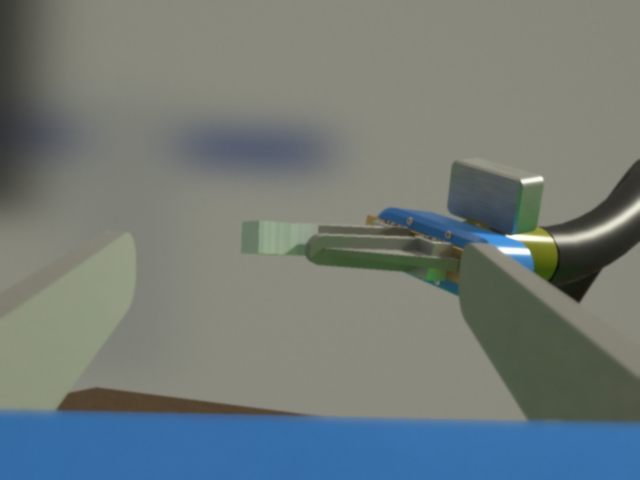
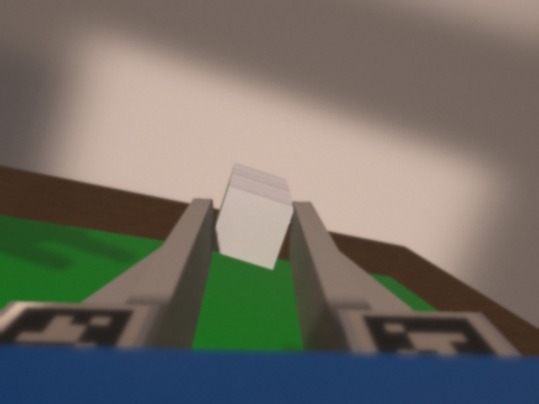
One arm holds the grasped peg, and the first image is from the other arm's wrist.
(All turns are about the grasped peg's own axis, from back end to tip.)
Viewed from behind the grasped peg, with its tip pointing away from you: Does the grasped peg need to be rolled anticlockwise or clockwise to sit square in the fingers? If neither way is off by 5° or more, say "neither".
Anticlockwise

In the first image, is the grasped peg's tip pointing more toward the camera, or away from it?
Toward

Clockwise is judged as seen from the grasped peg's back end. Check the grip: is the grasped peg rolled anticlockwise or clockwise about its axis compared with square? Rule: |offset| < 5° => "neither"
Clockwise

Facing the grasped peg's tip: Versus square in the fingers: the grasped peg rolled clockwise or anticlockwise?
Anticlockwise
